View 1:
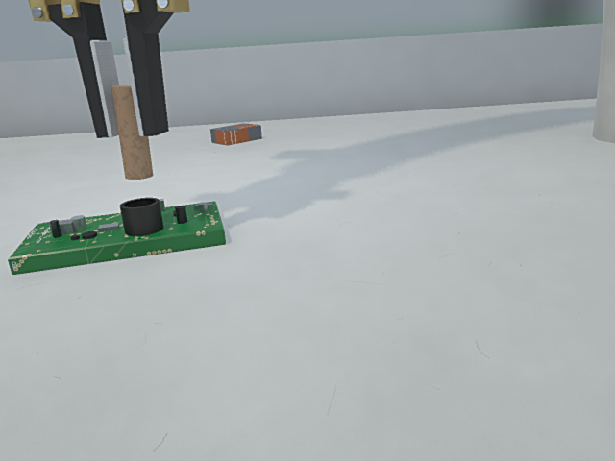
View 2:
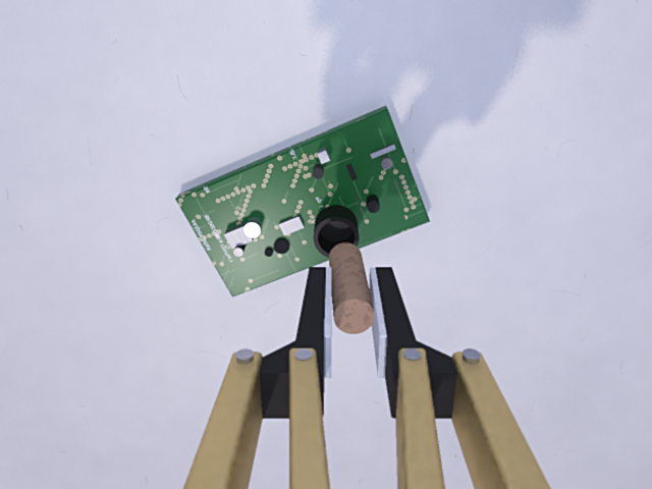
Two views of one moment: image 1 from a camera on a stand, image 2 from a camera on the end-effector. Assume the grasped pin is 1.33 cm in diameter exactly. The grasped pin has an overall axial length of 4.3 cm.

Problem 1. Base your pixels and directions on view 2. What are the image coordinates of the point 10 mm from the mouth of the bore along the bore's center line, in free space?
(336, 248)
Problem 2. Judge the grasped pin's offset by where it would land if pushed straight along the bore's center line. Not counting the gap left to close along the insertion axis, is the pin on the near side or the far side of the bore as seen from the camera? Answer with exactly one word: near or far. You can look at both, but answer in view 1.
near
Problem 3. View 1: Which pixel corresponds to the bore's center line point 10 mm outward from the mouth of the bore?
(136, 183)
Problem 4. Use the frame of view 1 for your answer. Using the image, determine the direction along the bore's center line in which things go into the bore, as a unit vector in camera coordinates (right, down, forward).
[0.06, 0.94, 0.34]
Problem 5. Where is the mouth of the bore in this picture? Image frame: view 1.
(139, 202)
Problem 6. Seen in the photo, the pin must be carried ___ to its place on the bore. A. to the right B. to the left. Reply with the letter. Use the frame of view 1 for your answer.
B
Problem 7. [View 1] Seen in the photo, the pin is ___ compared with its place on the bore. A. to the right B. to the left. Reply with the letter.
A
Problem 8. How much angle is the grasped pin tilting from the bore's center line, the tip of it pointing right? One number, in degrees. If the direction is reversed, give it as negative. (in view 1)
-2.1
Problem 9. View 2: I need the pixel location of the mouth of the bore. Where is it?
(336, 238)
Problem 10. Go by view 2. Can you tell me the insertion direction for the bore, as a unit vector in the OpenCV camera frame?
[0.00, -0.40, 0.92]
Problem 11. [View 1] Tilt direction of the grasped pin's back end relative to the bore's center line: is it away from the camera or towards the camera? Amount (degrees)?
1.2° towards
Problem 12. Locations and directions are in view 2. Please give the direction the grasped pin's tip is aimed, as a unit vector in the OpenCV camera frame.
[-0.04, -0.40, 0.91]
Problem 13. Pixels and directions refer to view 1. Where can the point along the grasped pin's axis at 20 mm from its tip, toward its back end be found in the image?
(133, 135)
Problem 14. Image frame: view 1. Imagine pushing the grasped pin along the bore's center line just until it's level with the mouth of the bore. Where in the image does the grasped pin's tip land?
(144, 204)
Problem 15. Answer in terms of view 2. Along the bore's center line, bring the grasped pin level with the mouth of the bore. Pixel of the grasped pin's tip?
(344, 243)
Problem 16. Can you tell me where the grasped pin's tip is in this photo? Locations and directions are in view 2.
(345, 257)
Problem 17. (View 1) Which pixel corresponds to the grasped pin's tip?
(139, 176)
